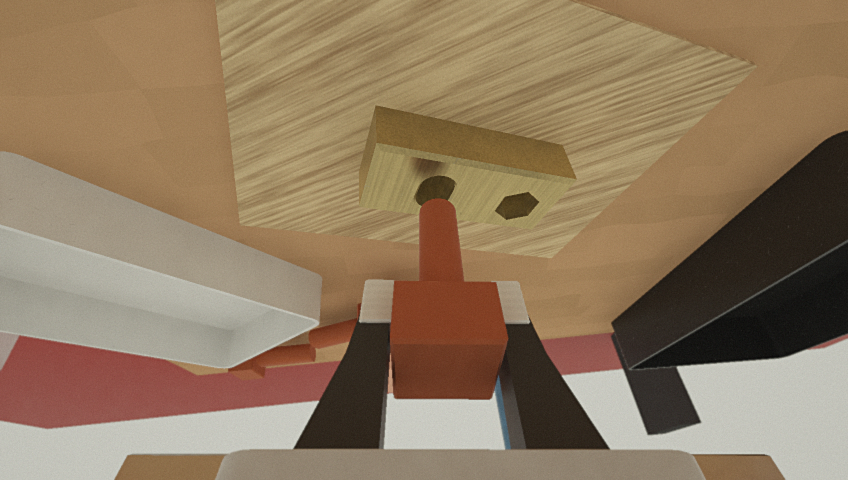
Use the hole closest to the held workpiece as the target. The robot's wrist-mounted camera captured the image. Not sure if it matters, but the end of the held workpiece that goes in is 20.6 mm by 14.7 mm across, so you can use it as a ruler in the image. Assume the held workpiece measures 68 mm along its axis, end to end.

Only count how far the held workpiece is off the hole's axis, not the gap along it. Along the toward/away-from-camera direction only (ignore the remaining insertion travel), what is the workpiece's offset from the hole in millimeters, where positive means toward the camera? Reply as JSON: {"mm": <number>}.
{"mm": 2}
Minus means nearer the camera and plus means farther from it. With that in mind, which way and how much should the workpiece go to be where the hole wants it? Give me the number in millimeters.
+2 mm
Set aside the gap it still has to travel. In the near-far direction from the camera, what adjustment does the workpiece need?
Move it farther from the camera.
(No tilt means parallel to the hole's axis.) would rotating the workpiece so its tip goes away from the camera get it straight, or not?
no
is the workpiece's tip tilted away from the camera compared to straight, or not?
yes
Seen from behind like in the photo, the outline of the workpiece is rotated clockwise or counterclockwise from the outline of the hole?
counterclockwise
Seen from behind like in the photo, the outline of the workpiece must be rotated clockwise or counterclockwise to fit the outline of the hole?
clockwise
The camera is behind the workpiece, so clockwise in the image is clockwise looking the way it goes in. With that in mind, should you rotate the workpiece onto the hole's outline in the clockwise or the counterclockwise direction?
Rotate it in the clockwise direction.
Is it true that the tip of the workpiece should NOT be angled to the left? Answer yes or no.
no
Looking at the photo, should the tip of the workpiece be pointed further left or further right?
It should be pointed further left.
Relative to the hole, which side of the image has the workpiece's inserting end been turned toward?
Right
